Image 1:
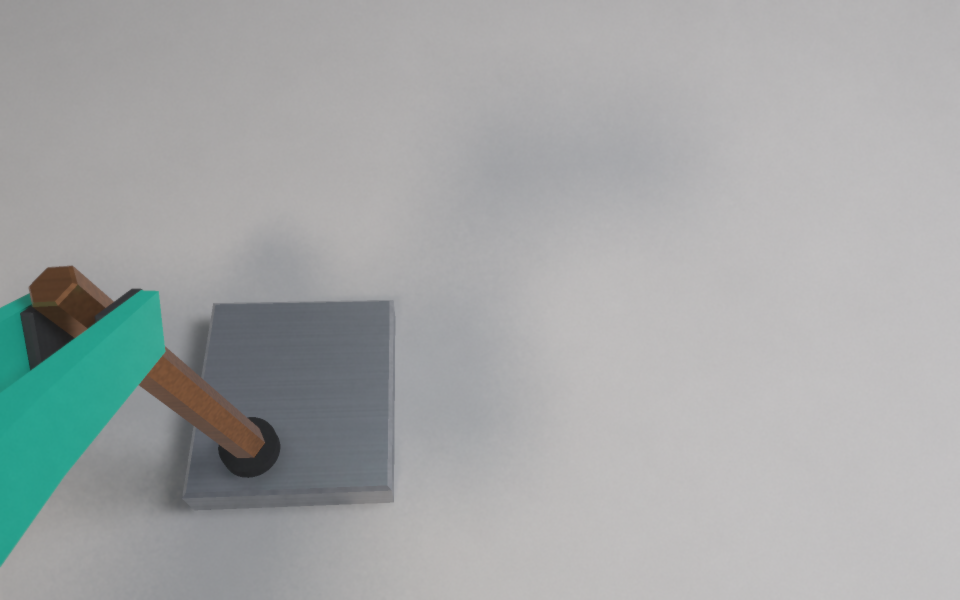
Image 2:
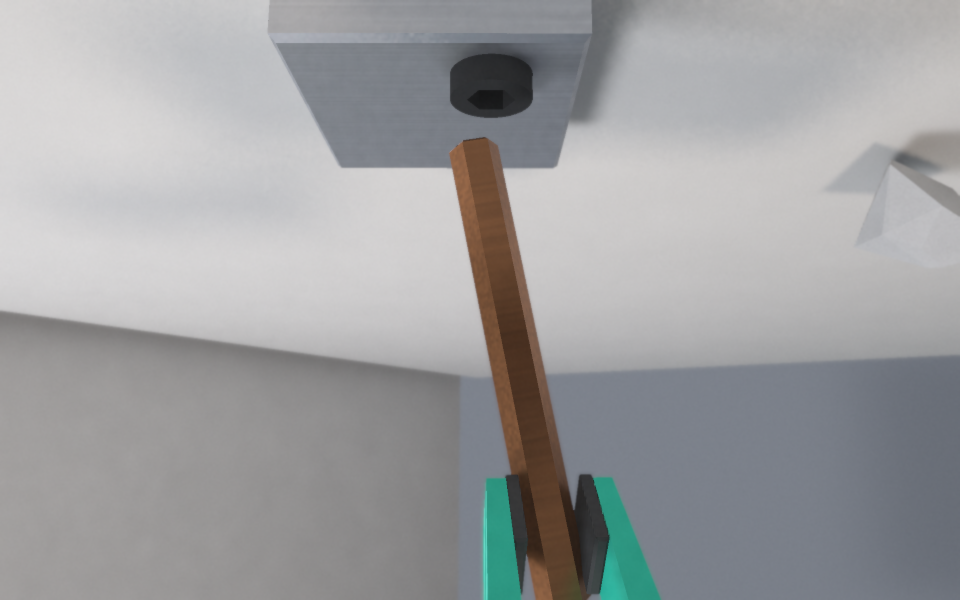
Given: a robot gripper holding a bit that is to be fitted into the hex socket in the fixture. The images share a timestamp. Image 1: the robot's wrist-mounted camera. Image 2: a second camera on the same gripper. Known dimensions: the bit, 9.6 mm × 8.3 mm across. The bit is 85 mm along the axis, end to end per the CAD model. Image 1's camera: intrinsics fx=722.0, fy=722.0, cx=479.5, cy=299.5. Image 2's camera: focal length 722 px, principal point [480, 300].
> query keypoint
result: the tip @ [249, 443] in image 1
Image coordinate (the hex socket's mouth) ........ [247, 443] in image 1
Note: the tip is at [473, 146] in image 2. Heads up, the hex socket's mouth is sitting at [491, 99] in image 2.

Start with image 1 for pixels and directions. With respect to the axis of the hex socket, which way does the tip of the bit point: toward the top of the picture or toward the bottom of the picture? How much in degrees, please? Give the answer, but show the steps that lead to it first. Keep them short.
Tip at [249, 443]
50 mm back along its center line: [154, 367]
If it were straight, that would be at [198, 363]
The difference has a component of 3.1 px toward the bottom of the picture
At about 4.28 px/mm, that's 3.1 / 4.28 = 0.7 mm
Its tail end leans asin(0.7 / 50) = 1° that way, so its tip points toward the top of the picture
=> 1° up
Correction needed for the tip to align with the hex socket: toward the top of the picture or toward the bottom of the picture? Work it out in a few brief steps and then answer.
Tip at [249, 443], hex socket at [247, 443]
Gap along the axis ≈ 11.9 mm
Pushed straight in, it lands at [258, 458]
Its miss has a component of 14.2 px toward the bottom of the picture
Scale that way ≈ 3.35 px/mm
Offset = 14.2 / 3.35 = 4.2 mm
=> up
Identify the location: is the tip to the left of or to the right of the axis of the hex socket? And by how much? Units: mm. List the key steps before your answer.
Tip at [249, 443], hex socket at [247, 443]
Gap along the axis ≈ 11.9 mm
Pushed straight in, it lands at [258, 458]
Its miss has a component of 13.1 px to the right
Scale that way ≈ 3.47 px/mm
Offset = 13.1 / 3.47 = 3.8 mm
=> 3.8 mm right
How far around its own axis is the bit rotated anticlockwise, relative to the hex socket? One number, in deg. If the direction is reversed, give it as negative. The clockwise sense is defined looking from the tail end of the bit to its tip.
-4
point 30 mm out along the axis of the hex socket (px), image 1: [221, 403]
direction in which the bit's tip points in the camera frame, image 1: [0.14, 0.50, 0.85]
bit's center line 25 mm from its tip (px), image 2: [497, 270]
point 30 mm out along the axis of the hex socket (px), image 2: [490, 243]
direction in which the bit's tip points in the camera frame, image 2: [-0.19, -0.96, 0.19]
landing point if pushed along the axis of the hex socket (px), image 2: [473, 89]
